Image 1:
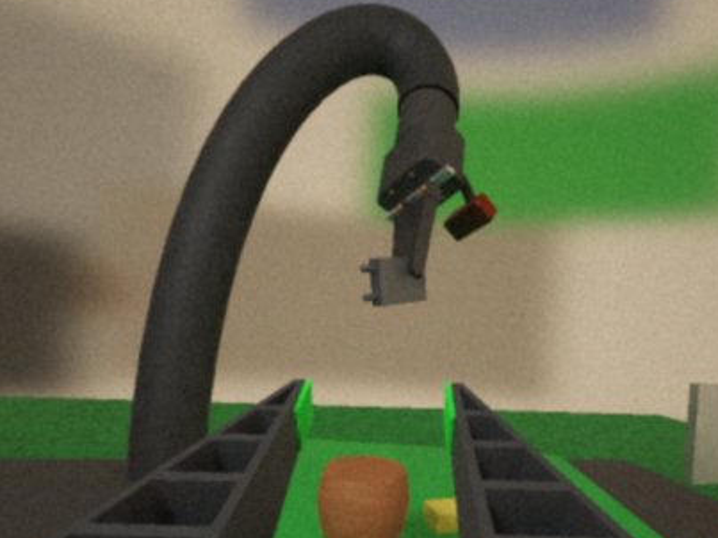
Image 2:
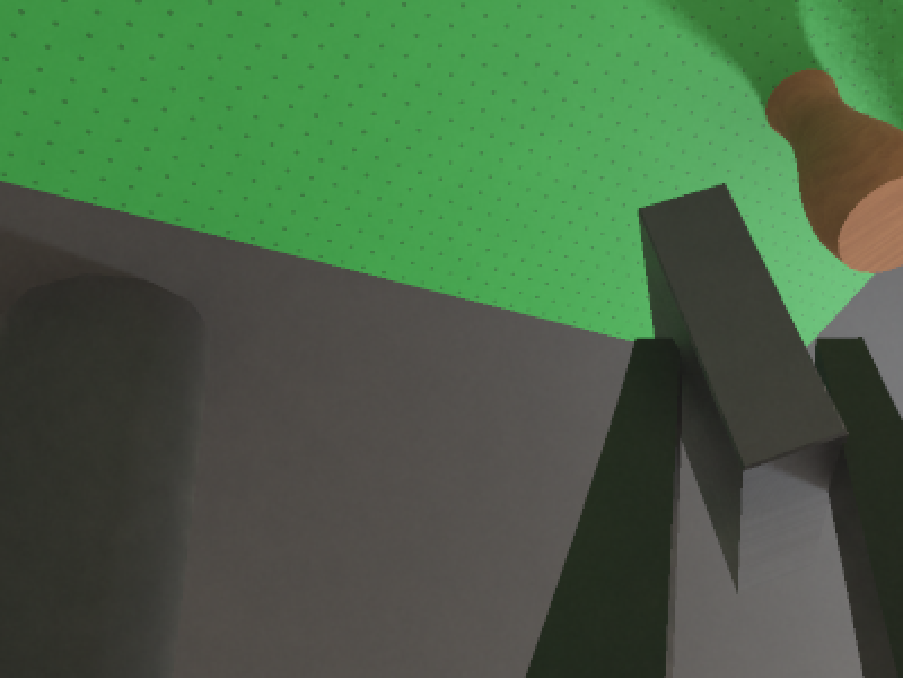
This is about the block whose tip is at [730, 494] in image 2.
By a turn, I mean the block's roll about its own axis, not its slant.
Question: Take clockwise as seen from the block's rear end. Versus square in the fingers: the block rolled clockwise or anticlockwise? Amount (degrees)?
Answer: anticlockwise, 20°
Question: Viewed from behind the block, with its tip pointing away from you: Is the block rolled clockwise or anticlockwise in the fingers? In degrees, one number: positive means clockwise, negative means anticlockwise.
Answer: -20
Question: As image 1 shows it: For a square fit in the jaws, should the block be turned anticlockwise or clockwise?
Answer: anticlockwise
